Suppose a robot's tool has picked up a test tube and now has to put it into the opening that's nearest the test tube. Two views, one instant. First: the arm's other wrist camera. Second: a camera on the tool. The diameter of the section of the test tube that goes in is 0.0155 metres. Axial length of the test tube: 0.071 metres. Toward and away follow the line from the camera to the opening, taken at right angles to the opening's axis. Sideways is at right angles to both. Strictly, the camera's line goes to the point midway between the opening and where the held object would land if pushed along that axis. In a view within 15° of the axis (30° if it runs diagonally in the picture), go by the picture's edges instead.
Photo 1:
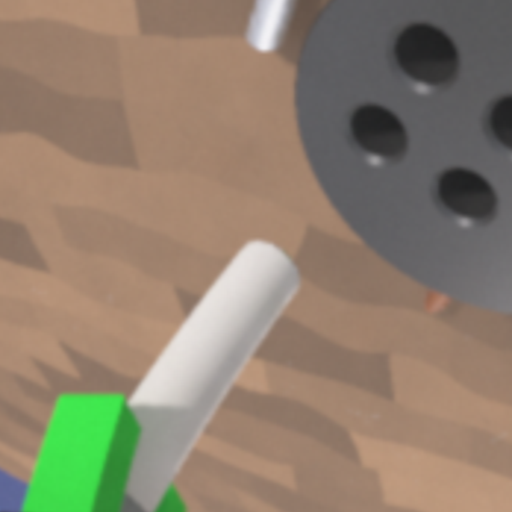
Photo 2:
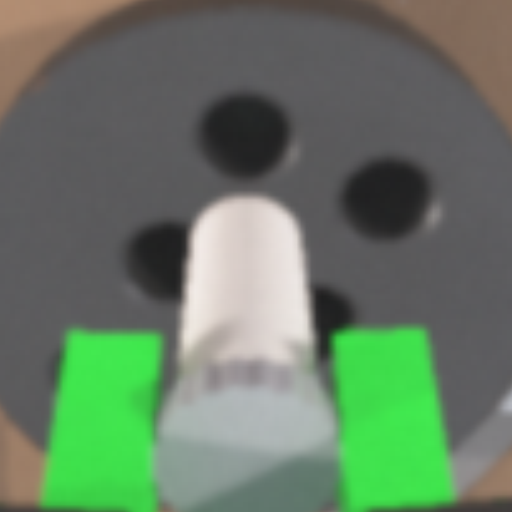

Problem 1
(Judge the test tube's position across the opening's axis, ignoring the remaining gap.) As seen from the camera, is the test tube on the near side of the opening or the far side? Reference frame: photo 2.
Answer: far

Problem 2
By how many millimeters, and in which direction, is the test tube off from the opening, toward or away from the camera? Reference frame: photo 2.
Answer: 1 mm away from the camera

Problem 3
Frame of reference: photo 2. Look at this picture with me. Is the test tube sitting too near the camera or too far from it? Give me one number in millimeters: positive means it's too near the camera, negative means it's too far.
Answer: -1 mm
